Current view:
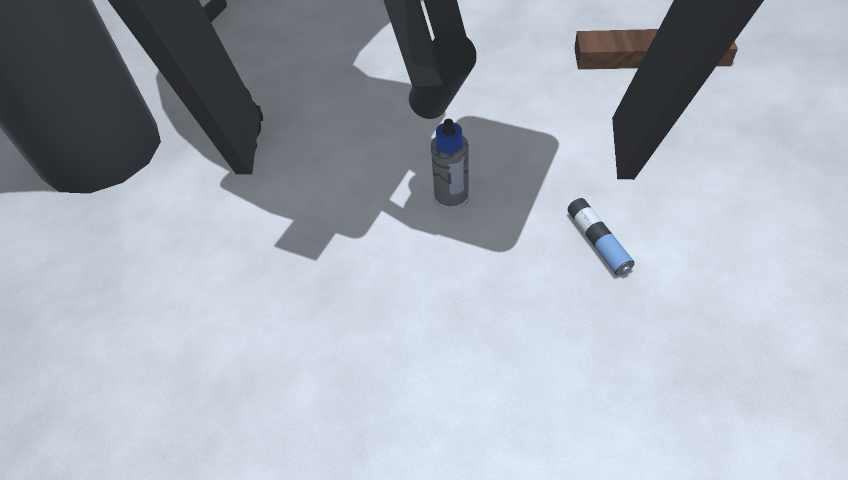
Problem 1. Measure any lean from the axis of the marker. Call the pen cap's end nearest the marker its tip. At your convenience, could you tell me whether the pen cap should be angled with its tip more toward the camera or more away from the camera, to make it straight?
Toward
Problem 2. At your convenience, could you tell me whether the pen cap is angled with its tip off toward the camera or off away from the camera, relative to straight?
Away
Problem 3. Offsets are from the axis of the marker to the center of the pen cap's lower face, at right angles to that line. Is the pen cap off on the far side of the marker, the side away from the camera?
Yes
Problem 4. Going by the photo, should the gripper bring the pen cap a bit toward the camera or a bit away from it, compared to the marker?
A bit toward the camera, 8.6 mm.
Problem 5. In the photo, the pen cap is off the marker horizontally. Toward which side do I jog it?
The right side
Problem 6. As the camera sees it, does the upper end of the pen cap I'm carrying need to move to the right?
No
